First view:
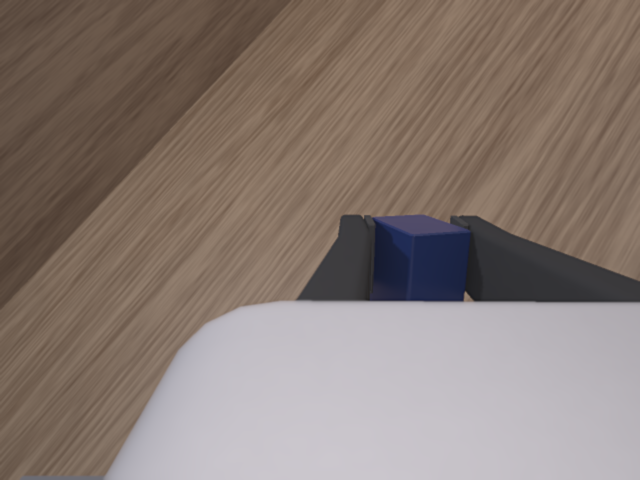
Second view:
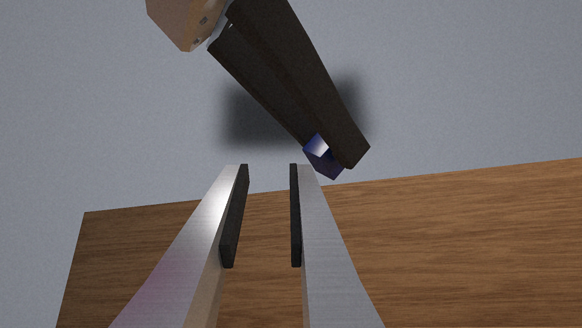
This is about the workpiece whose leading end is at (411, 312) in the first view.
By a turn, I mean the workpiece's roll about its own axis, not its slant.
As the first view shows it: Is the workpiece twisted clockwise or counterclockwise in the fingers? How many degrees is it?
20° counterclockwise
